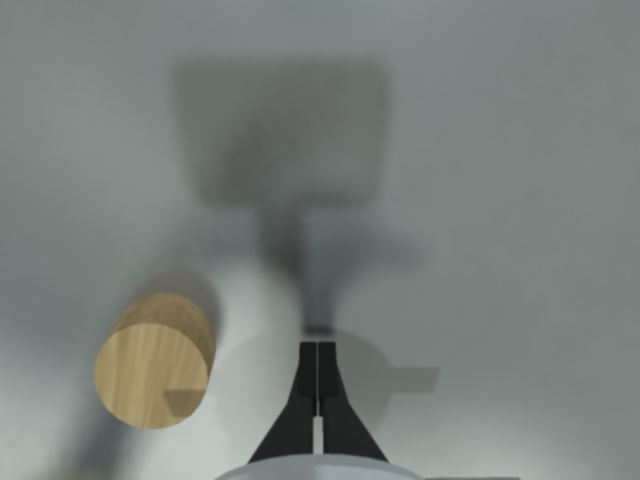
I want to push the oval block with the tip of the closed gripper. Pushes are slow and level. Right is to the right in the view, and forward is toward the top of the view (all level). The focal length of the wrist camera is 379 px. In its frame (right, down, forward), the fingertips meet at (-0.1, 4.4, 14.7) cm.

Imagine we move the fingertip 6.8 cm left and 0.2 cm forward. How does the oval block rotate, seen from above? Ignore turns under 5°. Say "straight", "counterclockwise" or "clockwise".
counterclockwise

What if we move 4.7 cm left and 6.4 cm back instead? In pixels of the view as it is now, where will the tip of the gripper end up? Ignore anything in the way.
(221, 440)
